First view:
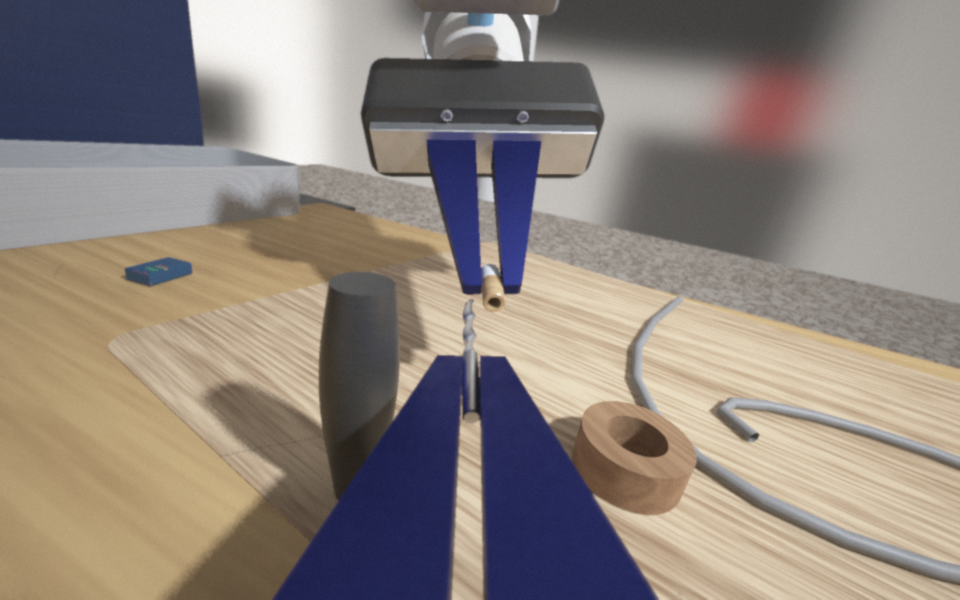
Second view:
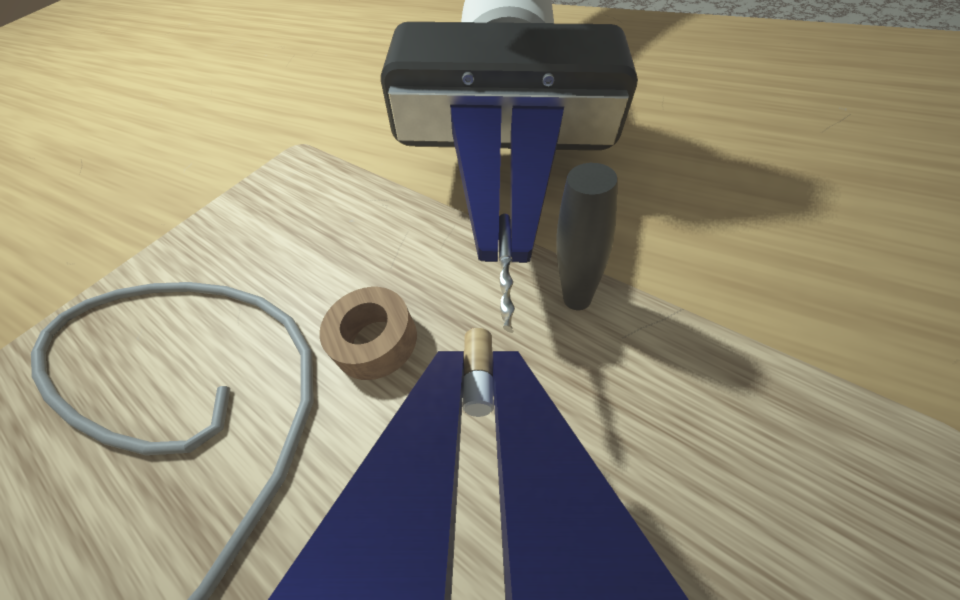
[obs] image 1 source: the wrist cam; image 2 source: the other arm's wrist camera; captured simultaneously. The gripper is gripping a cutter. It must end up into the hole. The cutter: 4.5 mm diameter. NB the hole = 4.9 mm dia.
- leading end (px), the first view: (469, 303)
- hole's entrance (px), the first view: (494, 303)
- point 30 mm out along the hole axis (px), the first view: (502, 357)
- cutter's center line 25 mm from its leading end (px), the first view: (470, 346)
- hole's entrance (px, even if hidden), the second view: (478, 335)
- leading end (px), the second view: (508, 329)
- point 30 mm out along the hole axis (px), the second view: (478, 266)
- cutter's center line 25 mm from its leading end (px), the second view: (506, 269)
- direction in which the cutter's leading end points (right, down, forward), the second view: [-0.02, 0.75, -0.67]
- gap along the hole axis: 1.6 mm
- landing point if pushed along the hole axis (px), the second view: (508, 333)
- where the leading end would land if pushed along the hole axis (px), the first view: (469, 300)

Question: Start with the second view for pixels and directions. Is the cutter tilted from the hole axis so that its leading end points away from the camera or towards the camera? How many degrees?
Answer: 1° away

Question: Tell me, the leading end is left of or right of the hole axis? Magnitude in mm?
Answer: 8.8 mm right

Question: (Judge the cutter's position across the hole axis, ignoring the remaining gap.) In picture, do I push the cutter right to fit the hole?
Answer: No

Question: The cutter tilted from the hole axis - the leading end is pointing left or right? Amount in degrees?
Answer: 1° left

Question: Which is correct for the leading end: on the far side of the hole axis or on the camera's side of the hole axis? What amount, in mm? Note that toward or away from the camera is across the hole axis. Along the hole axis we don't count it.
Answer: 0.6 mm to the camera's side

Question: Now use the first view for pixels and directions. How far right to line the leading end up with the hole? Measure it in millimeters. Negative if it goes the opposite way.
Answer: +8.6

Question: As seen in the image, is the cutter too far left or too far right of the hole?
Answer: Too far left

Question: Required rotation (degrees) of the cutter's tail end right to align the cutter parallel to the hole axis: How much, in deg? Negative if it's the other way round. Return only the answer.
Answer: +1

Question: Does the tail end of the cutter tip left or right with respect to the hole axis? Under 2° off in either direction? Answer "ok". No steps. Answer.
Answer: ok

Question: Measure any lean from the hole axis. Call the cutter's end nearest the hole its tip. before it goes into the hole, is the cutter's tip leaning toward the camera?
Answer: no

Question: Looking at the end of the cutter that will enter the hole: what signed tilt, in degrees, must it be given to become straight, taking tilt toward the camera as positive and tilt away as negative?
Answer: 2°
